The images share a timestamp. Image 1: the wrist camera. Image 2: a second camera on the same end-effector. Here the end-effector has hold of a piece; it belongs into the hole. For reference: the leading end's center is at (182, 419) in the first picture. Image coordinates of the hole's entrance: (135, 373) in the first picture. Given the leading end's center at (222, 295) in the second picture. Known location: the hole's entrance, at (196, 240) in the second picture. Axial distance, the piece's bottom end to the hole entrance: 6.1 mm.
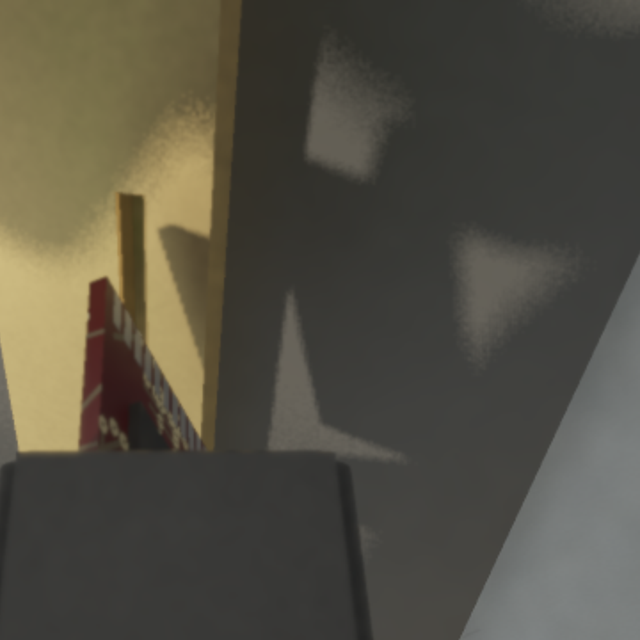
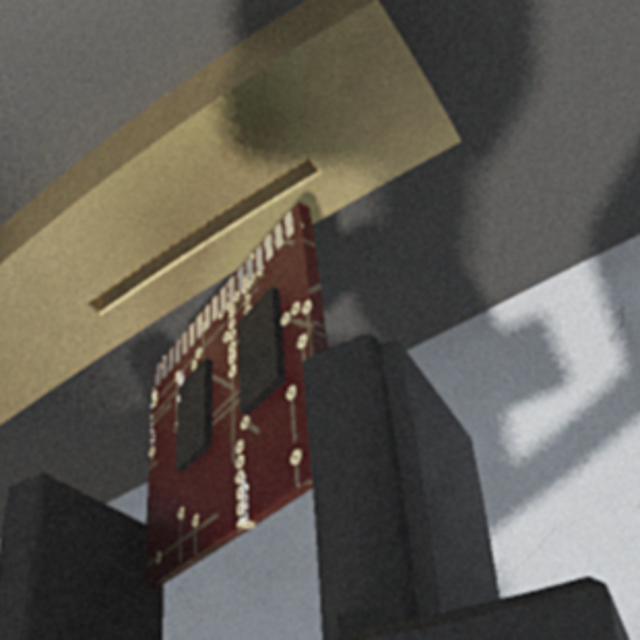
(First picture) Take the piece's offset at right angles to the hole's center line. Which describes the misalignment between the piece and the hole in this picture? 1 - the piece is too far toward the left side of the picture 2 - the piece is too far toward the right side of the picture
2

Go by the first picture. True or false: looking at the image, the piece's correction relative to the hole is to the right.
False

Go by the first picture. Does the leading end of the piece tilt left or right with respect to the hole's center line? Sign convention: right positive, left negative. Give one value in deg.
-10

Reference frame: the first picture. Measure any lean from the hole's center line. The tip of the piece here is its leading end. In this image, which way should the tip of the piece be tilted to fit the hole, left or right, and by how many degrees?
Right, 10 degrees

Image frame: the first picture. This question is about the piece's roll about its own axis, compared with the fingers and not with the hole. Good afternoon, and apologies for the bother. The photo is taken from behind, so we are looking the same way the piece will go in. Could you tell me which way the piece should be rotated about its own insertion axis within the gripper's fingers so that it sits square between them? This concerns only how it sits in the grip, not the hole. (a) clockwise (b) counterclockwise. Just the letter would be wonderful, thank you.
a

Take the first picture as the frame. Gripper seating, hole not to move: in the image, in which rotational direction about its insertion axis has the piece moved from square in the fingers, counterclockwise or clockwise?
Counterclockwise

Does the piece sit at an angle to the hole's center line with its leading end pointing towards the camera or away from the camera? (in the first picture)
Towards

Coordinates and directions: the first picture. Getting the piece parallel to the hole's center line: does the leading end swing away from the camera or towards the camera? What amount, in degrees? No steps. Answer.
5° away

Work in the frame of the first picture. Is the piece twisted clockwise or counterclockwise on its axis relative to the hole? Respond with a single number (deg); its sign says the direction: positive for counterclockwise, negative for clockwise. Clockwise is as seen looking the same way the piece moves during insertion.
23

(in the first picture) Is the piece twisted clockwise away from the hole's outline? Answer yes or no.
No
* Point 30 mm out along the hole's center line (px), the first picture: (69, 600)
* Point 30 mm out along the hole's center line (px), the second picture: (191, 401)
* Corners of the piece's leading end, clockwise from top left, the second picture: (297, 200), (309, 206), (164, 370), (154, 367)
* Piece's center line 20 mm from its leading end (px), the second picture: (222, 430)
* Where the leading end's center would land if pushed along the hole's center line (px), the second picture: (221, 269)
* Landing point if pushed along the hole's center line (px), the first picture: (190, 381)
